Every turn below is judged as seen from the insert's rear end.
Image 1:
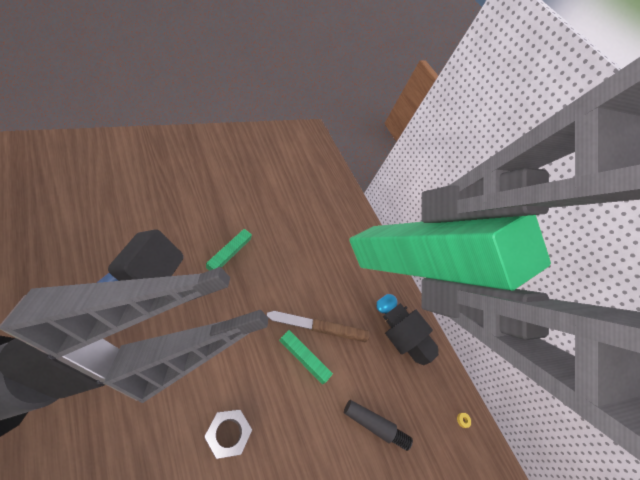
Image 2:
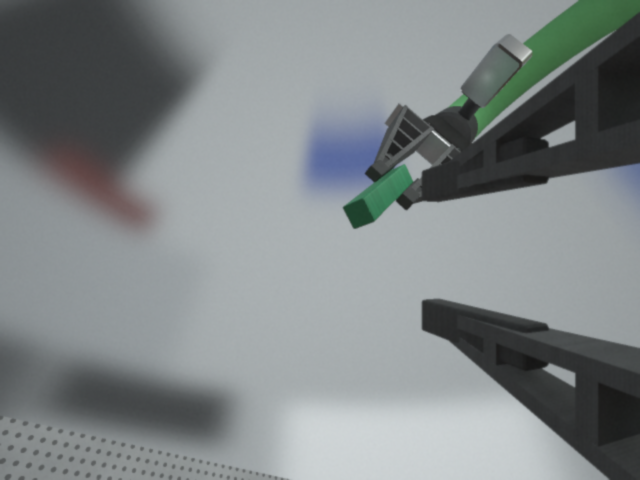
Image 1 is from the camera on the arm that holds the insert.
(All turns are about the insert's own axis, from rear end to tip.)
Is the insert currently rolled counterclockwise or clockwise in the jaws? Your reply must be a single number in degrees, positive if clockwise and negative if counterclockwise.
-24
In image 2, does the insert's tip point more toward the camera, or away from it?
toward
